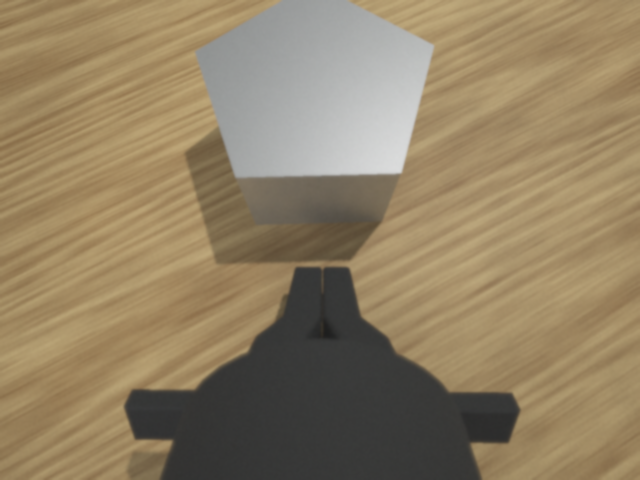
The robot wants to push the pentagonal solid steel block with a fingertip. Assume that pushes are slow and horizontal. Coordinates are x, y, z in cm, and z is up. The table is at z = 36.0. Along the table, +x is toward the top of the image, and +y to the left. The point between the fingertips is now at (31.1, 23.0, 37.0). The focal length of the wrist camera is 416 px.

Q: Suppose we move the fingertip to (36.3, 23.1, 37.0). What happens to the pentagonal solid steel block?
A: It slides along with almost no turn.

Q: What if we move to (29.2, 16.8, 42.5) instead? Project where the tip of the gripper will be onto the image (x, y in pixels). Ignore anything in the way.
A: (606, 319)
